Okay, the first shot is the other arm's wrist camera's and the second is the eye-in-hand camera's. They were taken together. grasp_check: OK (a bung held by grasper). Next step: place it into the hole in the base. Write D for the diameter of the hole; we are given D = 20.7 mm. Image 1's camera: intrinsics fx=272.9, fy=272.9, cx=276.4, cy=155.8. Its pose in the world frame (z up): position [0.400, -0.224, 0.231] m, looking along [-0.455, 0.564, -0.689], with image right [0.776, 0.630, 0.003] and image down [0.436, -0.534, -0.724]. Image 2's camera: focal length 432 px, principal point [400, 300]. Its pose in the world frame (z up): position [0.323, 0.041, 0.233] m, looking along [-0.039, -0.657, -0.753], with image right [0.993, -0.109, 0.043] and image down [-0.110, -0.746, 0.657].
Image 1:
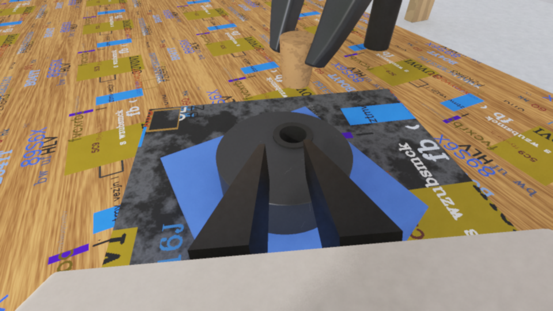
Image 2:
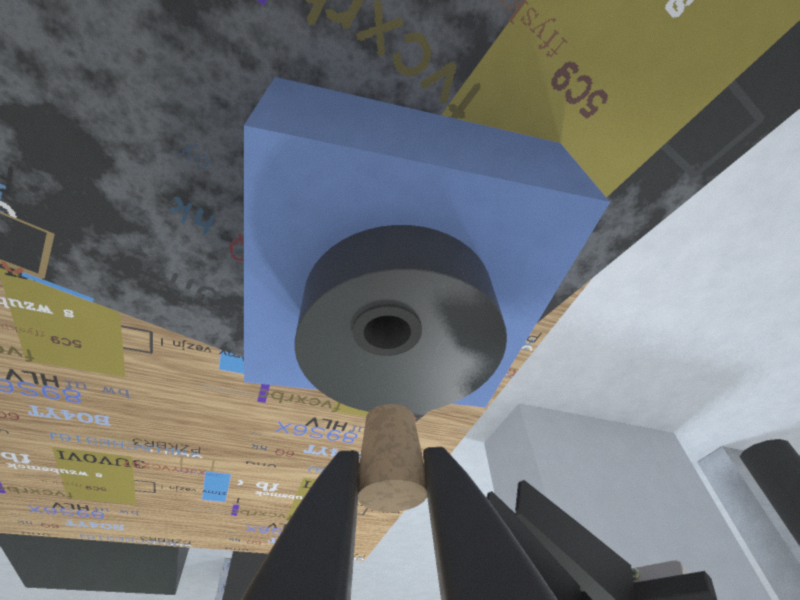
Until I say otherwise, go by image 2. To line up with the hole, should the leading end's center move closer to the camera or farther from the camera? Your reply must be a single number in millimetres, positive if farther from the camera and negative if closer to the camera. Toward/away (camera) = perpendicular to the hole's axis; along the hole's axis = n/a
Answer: 0.0
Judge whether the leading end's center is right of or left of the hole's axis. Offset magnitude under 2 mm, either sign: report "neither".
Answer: neither
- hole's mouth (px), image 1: [292, 134]
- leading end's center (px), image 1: [295, 82]
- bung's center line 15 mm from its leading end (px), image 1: [297, 59]
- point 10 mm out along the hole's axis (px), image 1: [293, 123]
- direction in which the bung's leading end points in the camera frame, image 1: [-0.01, 0.72, 0.69]
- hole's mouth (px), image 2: [387, 332]
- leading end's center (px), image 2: [389, 418]
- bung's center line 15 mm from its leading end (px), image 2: [391, 457]
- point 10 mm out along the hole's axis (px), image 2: [387, 350]
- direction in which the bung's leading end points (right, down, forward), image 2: [-0.05, -0.66, 0.75]
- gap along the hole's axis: 42.9 mm
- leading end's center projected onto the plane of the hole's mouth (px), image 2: [387, 332]
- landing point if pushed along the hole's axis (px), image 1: [292, 134]
